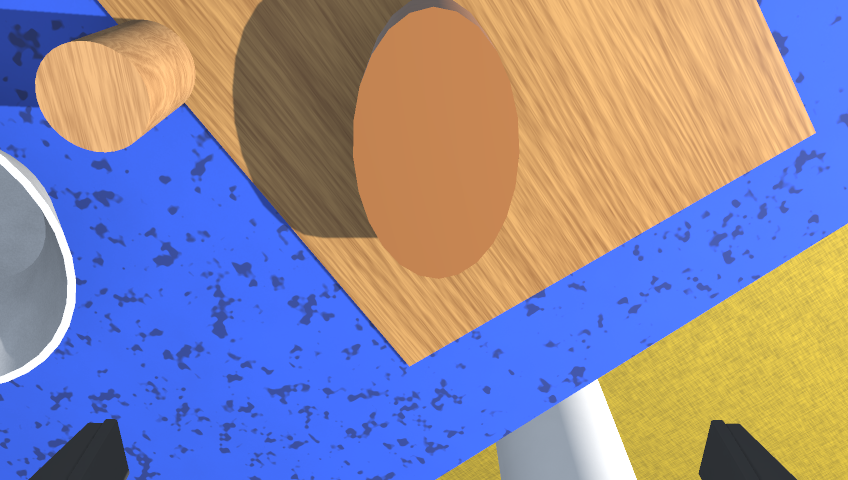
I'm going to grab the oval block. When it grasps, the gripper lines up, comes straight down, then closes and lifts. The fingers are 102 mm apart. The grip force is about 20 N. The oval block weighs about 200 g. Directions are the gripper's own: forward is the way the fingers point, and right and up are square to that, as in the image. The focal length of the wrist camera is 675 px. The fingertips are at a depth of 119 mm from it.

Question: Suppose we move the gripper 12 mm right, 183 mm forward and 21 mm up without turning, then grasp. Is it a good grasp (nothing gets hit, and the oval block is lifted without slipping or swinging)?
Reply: Yes

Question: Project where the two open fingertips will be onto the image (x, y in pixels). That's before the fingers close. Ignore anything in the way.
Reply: (321, 88) and (571, 90)

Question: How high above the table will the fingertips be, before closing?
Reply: 15 mm

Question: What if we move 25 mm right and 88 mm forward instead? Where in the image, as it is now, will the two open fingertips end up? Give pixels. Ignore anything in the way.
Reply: (328, 234) and (673, 235)

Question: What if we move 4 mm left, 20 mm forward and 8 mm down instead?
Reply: (149, 408) and (641, 409)

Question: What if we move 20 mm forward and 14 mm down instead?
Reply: (174, 430) and (654, 430)
